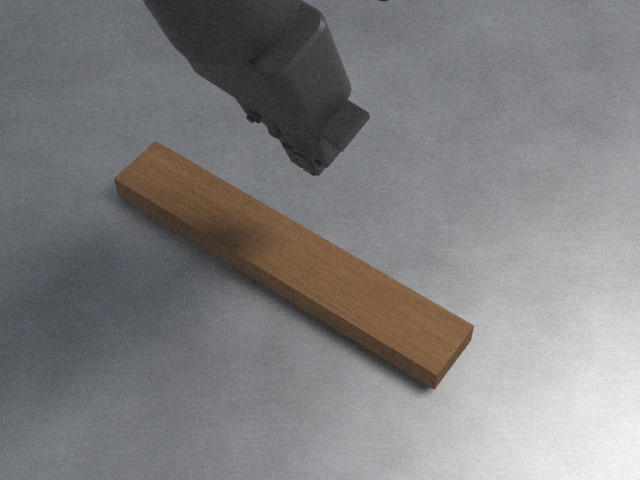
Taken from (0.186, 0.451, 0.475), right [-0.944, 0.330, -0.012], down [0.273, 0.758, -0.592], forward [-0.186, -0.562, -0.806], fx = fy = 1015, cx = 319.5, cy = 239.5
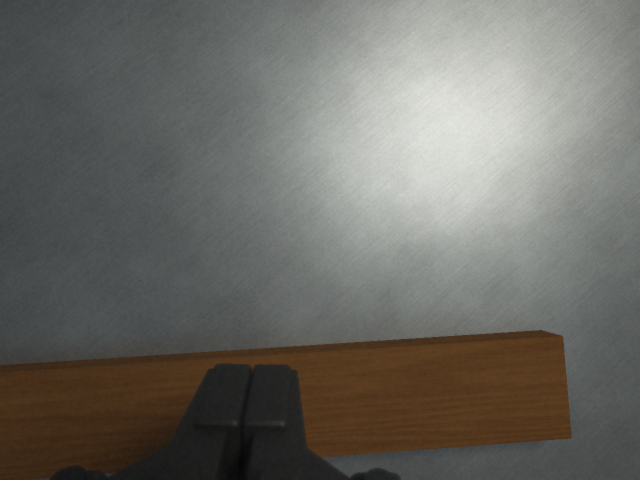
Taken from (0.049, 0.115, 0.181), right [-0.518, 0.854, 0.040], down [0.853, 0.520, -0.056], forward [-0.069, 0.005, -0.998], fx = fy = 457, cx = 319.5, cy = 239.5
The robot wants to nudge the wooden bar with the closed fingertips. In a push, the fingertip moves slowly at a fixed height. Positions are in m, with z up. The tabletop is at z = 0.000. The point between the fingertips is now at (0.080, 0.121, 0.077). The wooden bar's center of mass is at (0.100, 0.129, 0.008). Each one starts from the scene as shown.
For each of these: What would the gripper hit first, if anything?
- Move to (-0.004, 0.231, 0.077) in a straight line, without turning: Nothing
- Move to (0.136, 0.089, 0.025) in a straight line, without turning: Nothing
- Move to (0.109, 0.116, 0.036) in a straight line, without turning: Nothing
